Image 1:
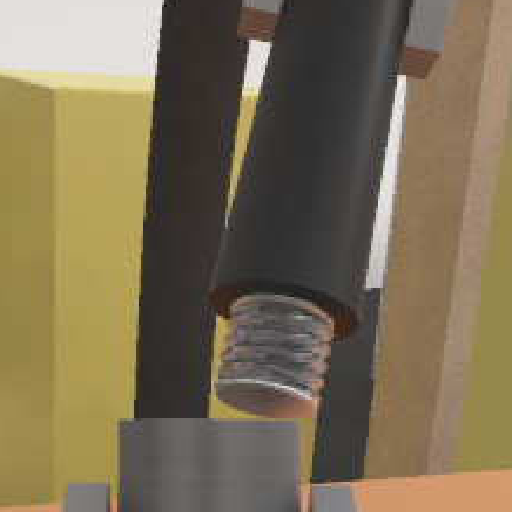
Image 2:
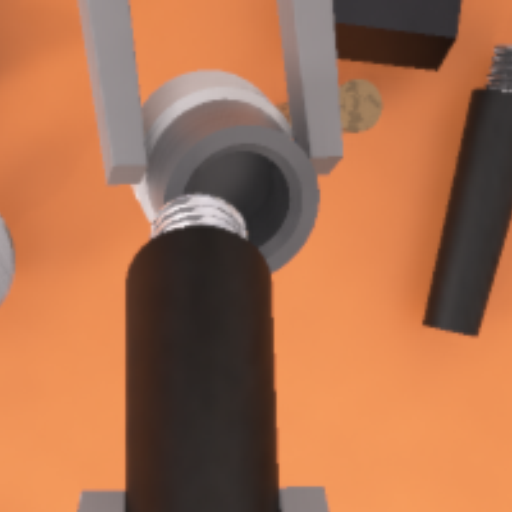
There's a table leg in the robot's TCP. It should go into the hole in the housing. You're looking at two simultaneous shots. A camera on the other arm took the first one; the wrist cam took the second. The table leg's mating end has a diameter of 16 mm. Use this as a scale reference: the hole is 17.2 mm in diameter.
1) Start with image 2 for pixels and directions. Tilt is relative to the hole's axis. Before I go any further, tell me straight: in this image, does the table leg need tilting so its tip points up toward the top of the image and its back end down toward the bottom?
No
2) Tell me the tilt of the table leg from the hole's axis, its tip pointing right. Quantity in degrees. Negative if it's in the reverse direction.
11
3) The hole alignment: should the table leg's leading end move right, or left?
right
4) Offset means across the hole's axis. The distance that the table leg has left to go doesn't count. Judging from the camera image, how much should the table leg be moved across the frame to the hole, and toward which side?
8.0 mm toward the right
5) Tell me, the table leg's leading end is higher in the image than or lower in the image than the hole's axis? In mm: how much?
lower, 2.8 mm
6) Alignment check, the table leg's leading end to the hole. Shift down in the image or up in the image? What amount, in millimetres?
up, 2.8 mm
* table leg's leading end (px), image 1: [265, 403]
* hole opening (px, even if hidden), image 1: [210, 421]
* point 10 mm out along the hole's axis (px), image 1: [211, 351]
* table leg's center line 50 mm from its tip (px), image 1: [326, 97]
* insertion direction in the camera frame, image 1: [-0.01, 1.00, 0.07]
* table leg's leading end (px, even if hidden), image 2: [198, 233]
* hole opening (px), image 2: [242, 206]
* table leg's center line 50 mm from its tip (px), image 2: [202, 449]
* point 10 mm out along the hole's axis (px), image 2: [257, 228]
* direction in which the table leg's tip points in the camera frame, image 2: [-0.03, -0.75, 0.67]
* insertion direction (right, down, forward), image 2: [-0.23, -0.55, 0.80]
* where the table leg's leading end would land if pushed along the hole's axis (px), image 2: [194, 227]
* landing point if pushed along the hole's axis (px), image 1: [265, 422]
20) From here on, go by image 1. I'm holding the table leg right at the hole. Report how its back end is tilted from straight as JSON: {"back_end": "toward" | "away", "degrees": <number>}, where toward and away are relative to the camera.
{"back_end": "away", "degrees": 15}
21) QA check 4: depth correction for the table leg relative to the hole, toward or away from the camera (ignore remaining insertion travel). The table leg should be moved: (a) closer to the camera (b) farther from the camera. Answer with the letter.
a
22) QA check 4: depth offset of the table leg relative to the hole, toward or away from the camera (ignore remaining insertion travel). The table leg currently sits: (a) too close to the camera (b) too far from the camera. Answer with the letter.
b
